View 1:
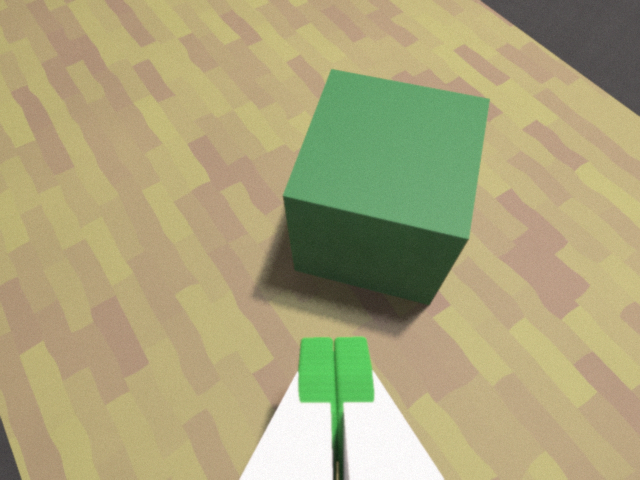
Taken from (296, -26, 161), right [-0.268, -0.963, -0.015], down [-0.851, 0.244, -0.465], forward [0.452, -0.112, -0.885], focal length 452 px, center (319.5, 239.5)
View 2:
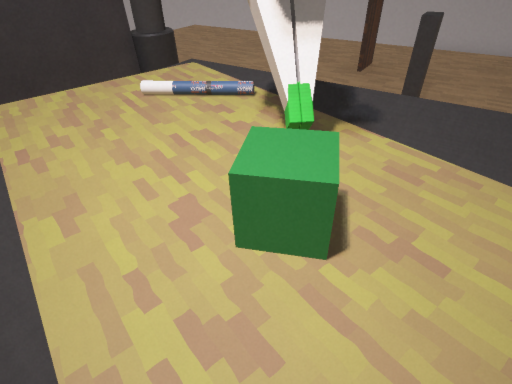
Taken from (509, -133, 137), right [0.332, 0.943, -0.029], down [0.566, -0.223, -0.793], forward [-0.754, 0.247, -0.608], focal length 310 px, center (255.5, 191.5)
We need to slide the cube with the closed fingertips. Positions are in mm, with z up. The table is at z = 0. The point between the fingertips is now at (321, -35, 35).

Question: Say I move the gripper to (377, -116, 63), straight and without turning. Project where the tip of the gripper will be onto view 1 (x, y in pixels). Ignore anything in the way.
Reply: (544, 86)

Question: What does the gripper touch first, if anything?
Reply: The cube

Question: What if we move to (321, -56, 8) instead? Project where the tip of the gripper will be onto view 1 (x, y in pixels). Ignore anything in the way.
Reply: (394, 369)

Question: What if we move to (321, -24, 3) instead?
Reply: (300, 399)
